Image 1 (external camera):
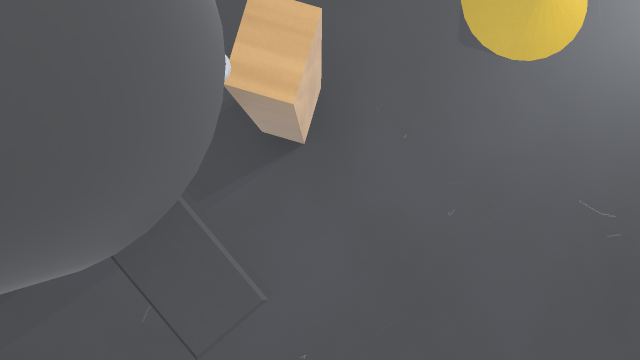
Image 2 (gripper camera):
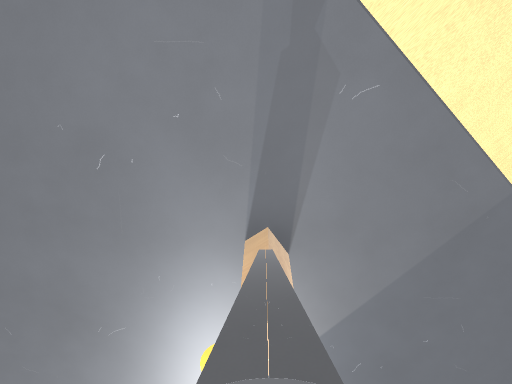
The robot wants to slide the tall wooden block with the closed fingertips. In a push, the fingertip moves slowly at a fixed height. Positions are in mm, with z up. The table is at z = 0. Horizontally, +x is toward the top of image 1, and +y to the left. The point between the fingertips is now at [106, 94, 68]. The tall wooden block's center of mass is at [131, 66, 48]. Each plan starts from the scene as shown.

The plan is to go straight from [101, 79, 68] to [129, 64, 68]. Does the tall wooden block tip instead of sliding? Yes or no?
Yes

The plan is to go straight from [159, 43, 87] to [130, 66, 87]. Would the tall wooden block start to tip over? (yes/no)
yes
